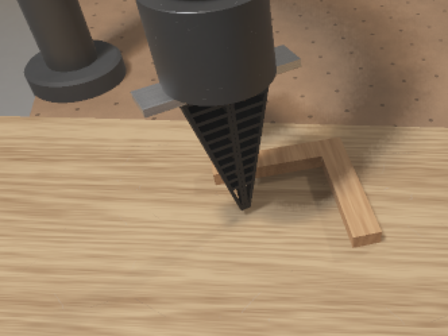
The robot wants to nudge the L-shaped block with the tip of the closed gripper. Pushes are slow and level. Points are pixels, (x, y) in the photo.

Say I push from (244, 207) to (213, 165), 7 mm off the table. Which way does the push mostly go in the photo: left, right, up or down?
up

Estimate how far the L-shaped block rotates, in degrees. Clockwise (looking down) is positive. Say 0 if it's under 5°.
12
